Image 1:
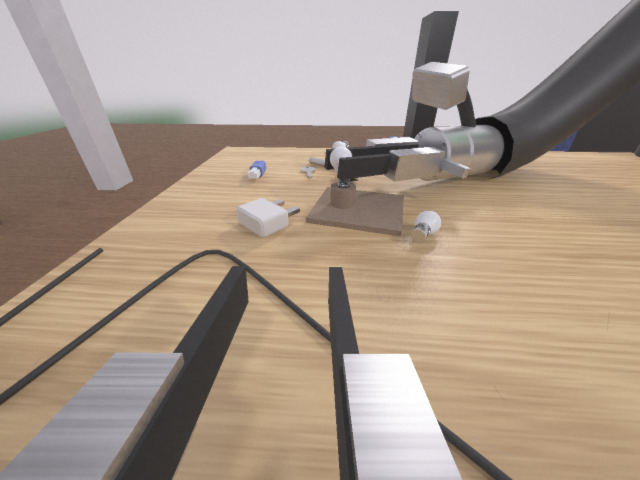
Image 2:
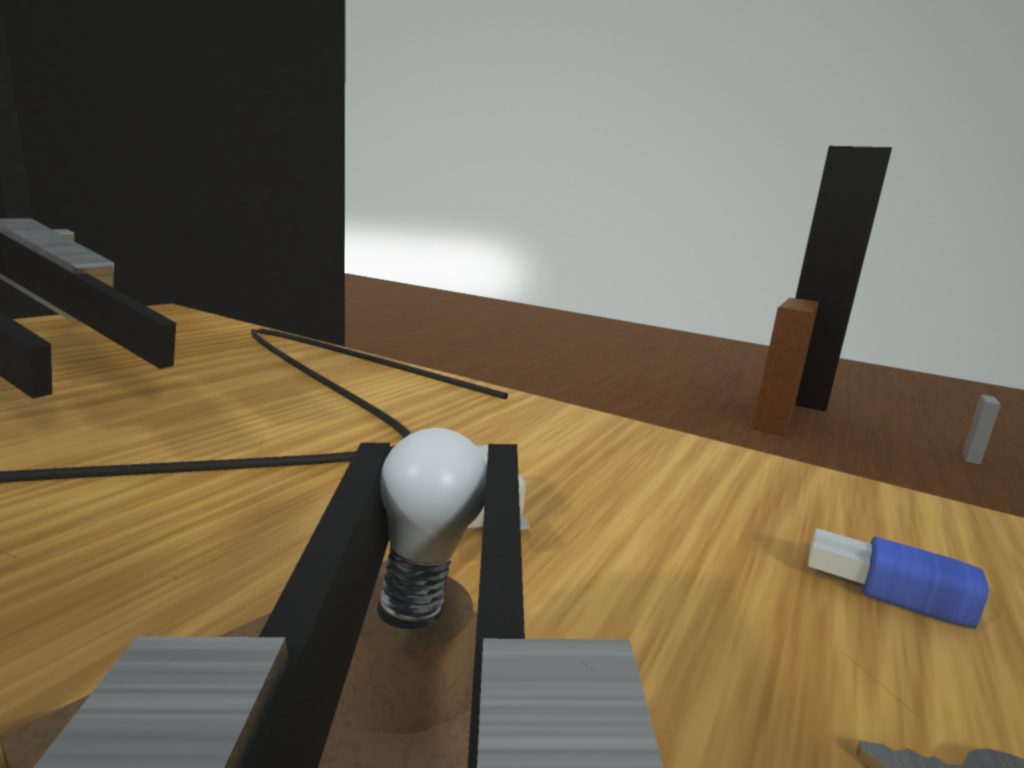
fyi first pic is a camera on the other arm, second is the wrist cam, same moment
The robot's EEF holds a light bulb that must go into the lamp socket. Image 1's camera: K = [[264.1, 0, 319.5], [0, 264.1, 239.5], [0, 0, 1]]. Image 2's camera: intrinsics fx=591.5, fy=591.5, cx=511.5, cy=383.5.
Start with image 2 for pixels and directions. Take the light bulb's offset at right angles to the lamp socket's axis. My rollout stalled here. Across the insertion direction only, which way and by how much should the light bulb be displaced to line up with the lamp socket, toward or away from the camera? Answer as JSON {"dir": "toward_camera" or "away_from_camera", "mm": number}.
{"dir": "away_from_camera", "mm": 0.9}
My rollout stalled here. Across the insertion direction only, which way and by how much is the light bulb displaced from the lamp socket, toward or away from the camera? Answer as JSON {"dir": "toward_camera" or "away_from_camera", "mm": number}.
{"dir": "toward_camera", "mm": 0.9}
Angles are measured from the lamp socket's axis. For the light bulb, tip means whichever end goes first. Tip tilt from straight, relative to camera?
6° toward the camera.
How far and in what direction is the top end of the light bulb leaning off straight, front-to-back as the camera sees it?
6° away from the camera
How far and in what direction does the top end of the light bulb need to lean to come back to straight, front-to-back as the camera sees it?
6° toward the camera
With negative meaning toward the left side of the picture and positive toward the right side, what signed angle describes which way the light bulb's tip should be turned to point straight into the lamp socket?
+8°
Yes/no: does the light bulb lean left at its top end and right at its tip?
no
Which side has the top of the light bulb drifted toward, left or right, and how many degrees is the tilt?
Right, 8°
